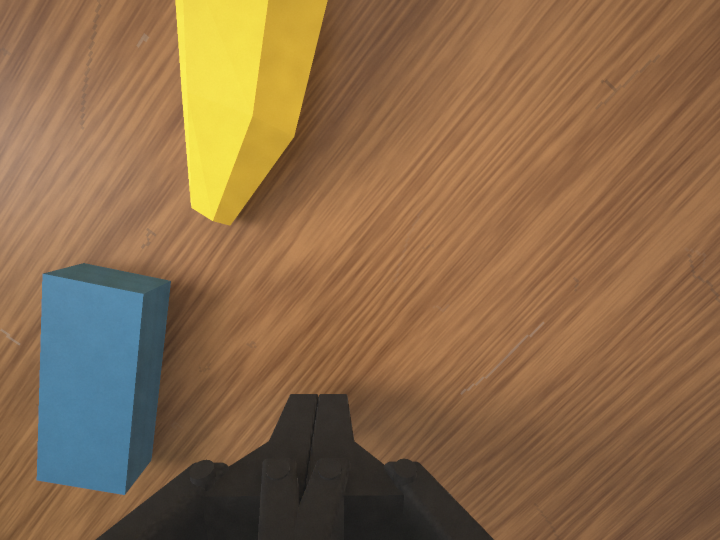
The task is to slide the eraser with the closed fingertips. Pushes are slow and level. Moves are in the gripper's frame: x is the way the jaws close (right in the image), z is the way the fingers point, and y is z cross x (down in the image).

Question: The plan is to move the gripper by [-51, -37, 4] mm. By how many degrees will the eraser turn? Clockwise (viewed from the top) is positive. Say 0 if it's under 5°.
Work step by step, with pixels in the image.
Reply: The push goes from [319, 419] to [118, 293].
In the image, it goes mostly left.
The center of mass is at [104, 379]. Projected to the push's height, it's at [99, 383].
The push's line passes above the center of mass.
Pushing left, above the center of mass, turns it counterclockwise.
Answer: -29

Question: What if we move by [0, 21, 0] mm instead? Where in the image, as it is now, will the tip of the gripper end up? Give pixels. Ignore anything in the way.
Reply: [321, 476]

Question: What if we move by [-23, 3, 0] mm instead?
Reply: [238, 428]

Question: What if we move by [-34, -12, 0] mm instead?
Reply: [192, 383]
